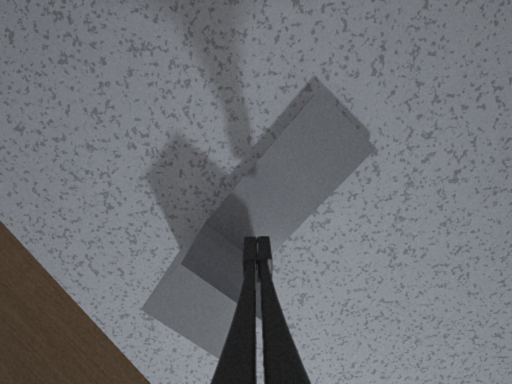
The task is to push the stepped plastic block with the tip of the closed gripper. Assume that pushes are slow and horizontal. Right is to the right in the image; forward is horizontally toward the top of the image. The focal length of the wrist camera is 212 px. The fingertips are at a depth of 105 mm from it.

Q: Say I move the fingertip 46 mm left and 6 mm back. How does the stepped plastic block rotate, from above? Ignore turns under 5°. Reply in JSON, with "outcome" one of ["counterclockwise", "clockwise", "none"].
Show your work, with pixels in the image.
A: The push goes from (257, 247) to (165, 258).
In the image, it goes mostly left.
The center of mass is at (240, 244). Projected to the push's height, it's at (236, 269).
The push's line passes above the center of mass.
Pushing left, above the center of mass, turns it counterclockwise.
Answer: {"outcome": "counterclockwise"}
